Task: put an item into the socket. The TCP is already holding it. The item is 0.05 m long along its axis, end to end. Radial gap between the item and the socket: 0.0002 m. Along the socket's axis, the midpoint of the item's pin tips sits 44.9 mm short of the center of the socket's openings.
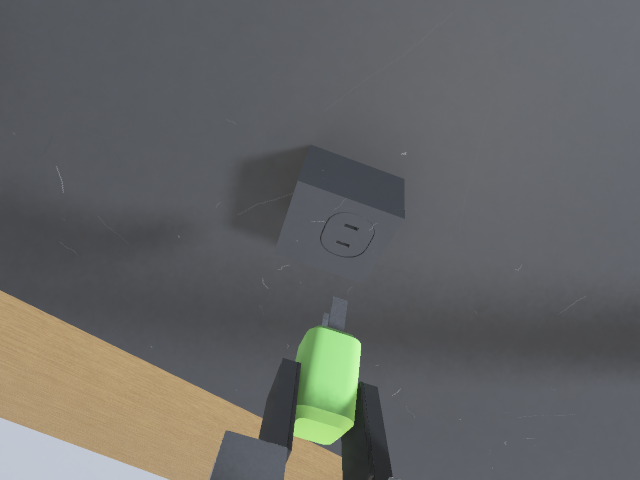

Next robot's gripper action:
It's lined up and straight, so push it straight in.
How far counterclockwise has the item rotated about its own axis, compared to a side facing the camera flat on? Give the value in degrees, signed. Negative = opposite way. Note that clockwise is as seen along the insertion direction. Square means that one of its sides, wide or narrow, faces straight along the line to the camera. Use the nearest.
-13
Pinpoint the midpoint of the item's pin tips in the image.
(335, 307)
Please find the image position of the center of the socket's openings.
(346, 236)
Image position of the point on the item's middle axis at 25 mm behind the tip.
(326, 360)
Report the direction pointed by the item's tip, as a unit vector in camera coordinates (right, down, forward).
[0.16, -0.68, 0.72]
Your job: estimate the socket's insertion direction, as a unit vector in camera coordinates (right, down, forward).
[0.16, -0.68, 0.72]
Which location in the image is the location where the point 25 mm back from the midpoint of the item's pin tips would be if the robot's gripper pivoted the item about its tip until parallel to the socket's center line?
(326, 360)
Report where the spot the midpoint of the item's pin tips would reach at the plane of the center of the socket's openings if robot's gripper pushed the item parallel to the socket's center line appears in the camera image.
(346, 236)
